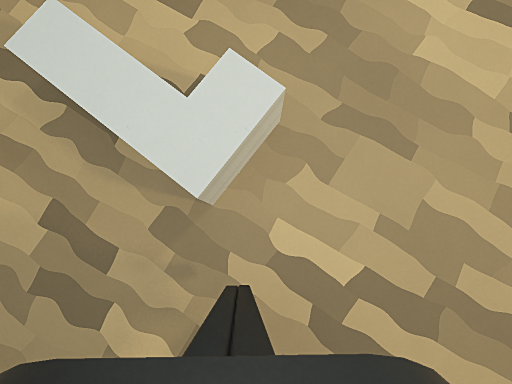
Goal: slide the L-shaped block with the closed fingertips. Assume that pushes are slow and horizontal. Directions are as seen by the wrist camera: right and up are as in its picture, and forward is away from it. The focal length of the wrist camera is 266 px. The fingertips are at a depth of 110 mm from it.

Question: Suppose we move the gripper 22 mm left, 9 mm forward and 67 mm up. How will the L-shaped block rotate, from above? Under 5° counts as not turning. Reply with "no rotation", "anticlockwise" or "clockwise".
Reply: anticlockwise
